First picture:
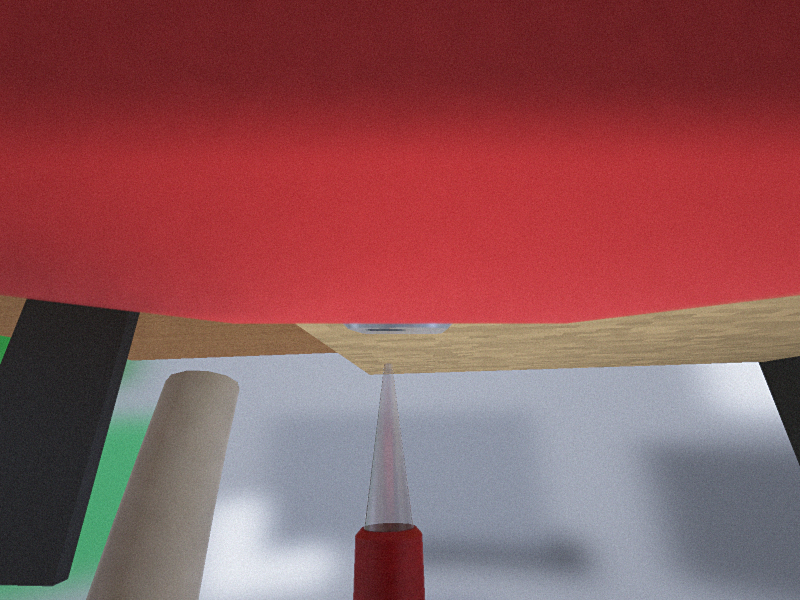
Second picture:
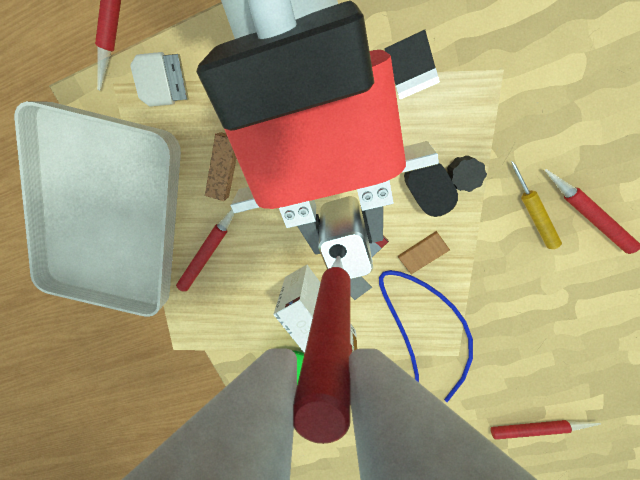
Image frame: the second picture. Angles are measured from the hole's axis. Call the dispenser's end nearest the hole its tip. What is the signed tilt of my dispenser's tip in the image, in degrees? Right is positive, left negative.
2.6°
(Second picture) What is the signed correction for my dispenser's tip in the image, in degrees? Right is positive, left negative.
-2.6°
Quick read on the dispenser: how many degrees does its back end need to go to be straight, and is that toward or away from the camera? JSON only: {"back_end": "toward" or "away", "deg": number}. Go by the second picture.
{"back_end": "away", "deg": 18.4}
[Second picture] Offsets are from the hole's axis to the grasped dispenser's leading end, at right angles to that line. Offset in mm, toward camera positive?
2 mm
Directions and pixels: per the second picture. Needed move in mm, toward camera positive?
-2 mm
